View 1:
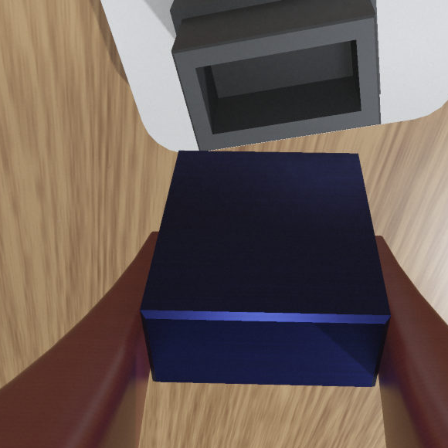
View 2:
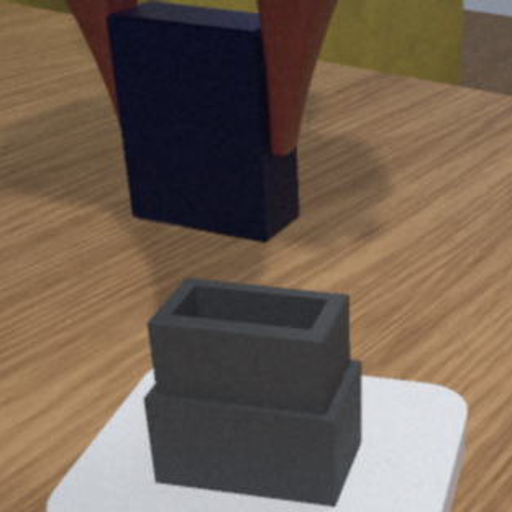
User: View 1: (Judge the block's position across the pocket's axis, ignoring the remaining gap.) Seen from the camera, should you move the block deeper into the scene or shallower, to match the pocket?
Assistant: Shallower
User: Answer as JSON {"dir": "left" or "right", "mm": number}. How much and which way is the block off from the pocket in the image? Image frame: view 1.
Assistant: {"dir": "left", "mm": 2.0}
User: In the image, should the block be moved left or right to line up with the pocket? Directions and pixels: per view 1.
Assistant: Right
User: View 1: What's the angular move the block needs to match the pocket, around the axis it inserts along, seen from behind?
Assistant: 11 degrees counterclockwise
